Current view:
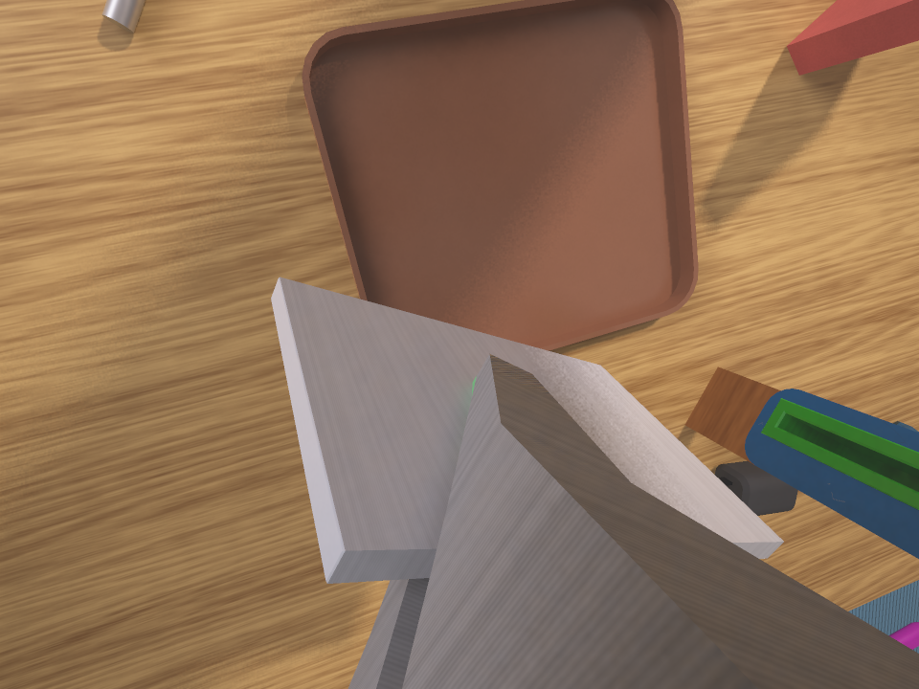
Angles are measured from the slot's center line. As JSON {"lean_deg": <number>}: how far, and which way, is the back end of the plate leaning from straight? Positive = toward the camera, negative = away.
{"lean_deg": 14.5}

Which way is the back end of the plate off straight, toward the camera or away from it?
Toward the camera, by 14.5°.

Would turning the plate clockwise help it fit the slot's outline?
No.

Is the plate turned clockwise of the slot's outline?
Yes.

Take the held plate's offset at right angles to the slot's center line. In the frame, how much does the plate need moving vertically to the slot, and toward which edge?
21 mm, toward the top edge

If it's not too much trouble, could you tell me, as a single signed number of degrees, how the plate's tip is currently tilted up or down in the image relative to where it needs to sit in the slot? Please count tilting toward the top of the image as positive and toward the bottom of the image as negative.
+7.6°
